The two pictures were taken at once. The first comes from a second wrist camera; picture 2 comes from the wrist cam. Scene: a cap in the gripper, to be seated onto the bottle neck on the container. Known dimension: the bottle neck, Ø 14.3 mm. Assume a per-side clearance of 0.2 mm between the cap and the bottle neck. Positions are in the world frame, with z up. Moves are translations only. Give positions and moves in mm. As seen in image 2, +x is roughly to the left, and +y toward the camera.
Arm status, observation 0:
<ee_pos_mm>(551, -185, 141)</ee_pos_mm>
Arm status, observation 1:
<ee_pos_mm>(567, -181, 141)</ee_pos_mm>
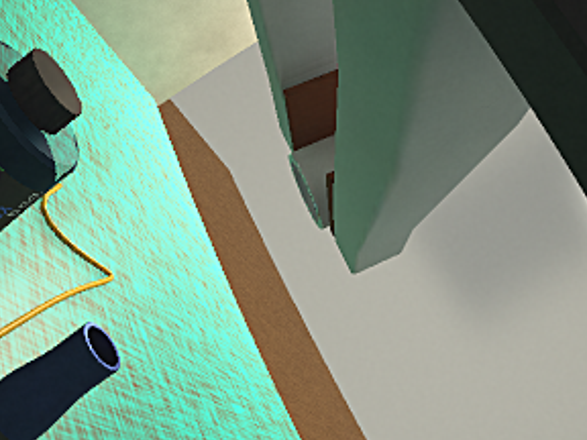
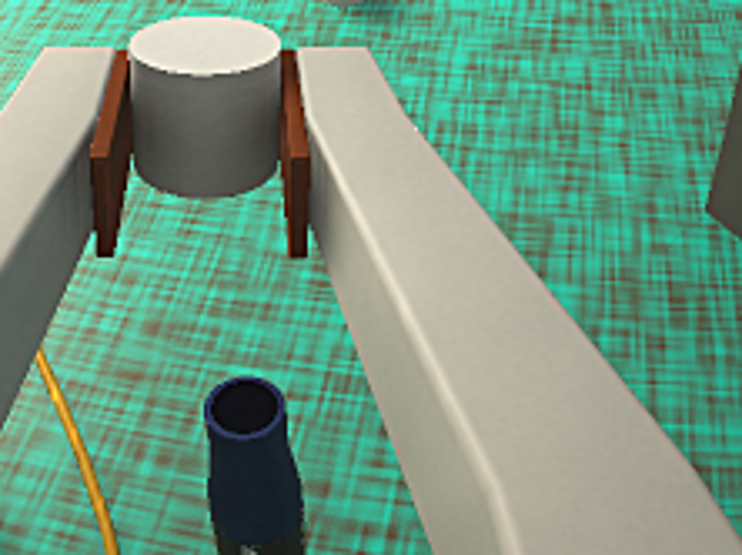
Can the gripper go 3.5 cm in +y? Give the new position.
(567, -146, 141)
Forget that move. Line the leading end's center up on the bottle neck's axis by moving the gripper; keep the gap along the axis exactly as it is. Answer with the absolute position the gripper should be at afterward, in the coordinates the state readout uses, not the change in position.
(566, -188, 141)
